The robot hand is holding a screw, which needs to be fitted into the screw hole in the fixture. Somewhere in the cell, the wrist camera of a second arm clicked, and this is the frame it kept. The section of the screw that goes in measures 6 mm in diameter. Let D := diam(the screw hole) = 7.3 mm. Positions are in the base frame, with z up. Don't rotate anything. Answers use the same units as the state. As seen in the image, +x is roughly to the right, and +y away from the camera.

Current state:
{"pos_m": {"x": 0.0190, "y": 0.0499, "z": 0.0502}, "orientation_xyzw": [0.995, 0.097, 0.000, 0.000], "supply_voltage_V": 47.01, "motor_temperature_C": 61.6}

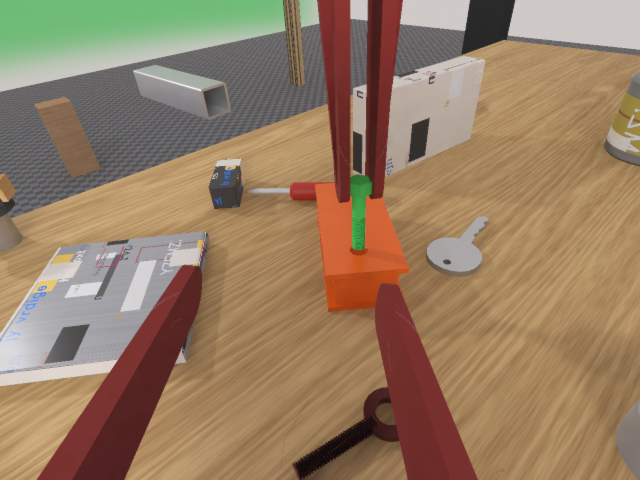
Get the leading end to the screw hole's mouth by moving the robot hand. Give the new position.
{"x": 0.0190, "y": 0.0498, "z": 0.0484}

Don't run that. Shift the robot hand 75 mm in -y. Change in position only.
{"x": 0.0000, "y": -0.0750, "z": 0.0000}
